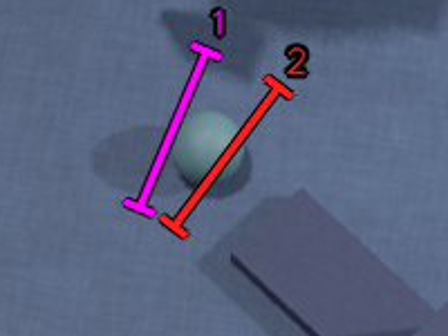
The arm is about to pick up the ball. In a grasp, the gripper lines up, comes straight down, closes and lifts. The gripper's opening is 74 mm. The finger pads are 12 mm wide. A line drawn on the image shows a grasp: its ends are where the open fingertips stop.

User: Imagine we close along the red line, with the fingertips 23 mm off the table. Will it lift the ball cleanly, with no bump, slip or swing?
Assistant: No.
